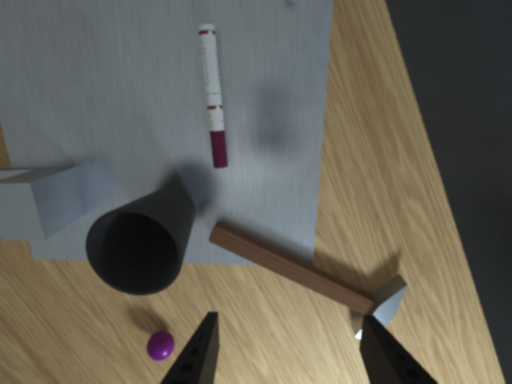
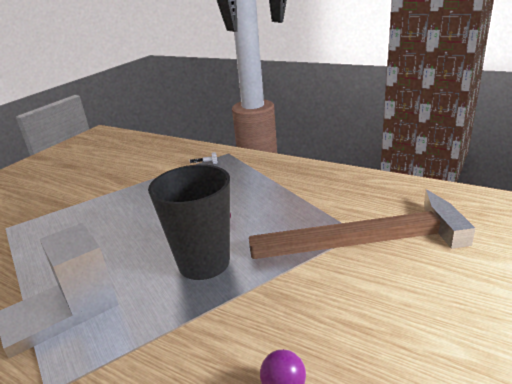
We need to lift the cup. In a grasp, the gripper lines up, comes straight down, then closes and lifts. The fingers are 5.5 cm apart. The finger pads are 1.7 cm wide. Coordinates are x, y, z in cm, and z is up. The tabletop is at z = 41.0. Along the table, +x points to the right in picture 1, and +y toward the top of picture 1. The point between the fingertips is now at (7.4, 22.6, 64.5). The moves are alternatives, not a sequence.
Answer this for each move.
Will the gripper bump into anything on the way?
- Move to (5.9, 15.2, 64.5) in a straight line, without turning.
No.
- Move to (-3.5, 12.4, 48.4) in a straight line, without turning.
Yes.
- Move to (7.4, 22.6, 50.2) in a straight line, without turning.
No.
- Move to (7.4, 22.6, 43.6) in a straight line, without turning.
No.
